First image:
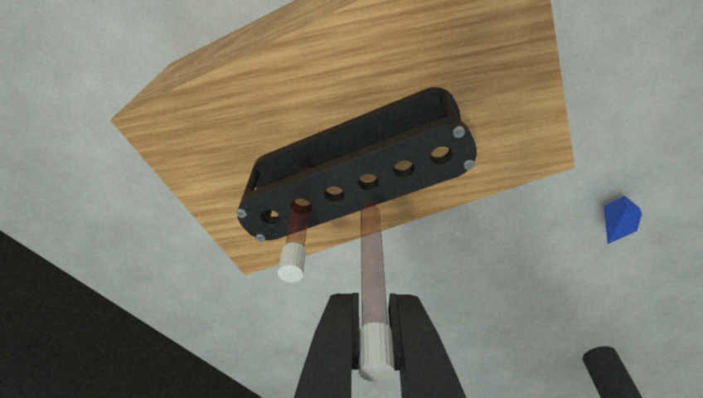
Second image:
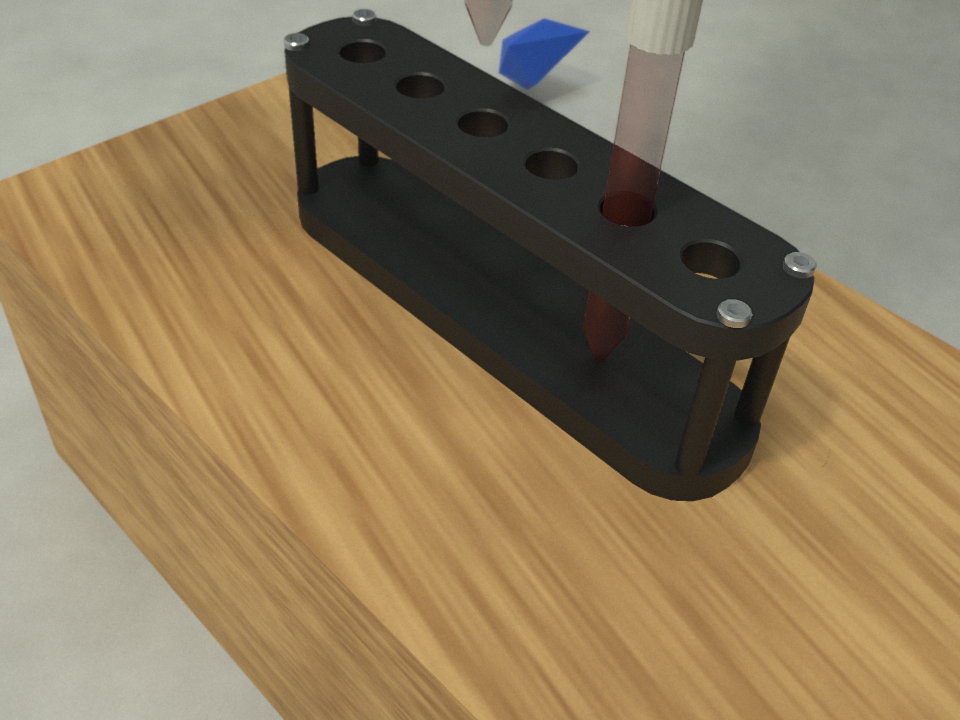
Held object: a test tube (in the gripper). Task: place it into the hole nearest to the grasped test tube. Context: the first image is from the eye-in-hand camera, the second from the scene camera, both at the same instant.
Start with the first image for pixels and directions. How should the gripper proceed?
It's lined up and straight, so slide it straight in.

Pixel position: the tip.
[369, 202]

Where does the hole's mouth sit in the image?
[368, 182]

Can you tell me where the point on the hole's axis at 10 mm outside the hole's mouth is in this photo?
[368, 194]

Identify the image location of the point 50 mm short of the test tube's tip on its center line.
[373, 287]

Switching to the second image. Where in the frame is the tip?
[485, 43]

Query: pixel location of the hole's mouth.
[483, 122]

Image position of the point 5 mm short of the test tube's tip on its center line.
[487, 17]

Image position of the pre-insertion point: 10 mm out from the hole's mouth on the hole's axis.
[485, 75]

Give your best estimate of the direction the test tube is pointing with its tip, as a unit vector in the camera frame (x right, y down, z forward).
[-0.05, 0.71, 0.70]

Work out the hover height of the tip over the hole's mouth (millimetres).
16.3 mm

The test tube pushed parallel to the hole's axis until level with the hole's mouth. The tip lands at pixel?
[481, 121]

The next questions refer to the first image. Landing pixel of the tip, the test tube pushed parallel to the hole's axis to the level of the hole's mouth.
[368, 182]
